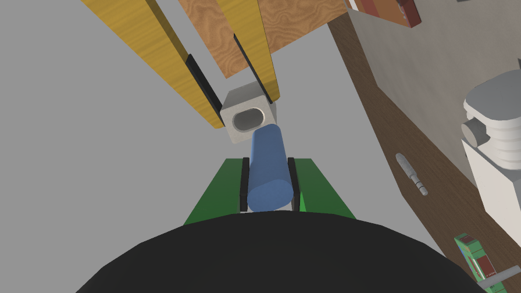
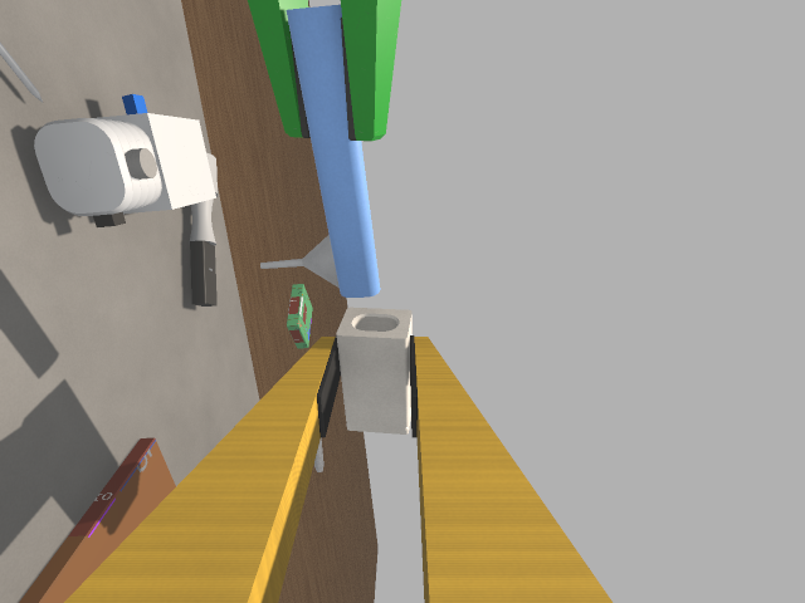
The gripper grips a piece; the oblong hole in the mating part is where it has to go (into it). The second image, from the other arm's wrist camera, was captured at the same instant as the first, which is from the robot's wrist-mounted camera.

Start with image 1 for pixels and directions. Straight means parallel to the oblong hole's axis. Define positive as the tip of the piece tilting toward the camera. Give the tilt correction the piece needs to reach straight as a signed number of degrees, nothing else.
5

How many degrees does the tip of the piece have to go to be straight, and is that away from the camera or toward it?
5°, toward the camera

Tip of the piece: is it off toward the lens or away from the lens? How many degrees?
Away from the lens, 5°

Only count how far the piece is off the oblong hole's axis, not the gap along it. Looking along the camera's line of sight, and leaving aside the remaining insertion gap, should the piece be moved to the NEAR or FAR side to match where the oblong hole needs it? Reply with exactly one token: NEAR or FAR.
NEAR

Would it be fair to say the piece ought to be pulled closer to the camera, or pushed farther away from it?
pulled

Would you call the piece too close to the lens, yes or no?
No

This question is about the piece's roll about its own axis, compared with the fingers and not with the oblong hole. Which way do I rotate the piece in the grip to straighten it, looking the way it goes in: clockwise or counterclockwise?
clockwise

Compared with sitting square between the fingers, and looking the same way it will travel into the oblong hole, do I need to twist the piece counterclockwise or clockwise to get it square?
clockwise

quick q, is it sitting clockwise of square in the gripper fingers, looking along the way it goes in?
no

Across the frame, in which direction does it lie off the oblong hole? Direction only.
right

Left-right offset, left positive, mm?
-9.4 mm

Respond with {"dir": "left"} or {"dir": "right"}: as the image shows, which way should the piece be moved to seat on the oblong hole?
{"dir": "left"}
